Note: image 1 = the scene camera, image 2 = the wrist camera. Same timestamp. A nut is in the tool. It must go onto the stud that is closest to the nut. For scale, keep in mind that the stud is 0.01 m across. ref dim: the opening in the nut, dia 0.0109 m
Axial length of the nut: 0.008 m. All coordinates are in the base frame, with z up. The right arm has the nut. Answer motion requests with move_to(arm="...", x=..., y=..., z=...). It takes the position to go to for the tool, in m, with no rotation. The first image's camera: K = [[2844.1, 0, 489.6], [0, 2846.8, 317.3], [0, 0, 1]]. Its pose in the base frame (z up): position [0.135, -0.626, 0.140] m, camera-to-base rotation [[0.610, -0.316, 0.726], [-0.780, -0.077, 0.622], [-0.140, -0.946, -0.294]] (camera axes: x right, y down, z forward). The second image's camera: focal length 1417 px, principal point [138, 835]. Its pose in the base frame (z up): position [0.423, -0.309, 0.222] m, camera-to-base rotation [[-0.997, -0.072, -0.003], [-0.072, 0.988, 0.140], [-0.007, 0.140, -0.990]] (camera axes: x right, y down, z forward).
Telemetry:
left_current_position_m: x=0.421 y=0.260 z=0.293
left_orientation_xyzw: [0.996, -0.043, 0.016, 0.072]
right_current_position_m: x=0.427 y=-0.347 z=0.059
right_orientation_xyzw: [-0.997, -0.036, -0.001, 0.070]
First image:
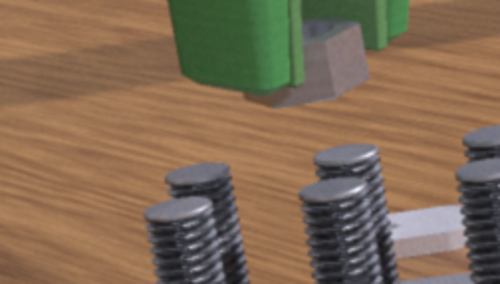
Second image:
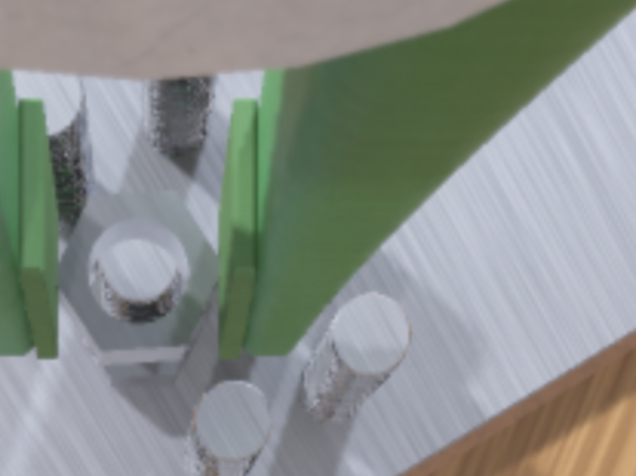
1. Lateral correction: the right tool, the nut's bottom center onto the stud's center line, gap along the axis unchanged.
move_to(arm="right", x=0.427, y=-0.352, z=0.059)

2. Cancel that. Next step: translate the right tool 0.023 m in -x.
move_to(arm="right", x=0.404, y=-0.347, z=0.059)
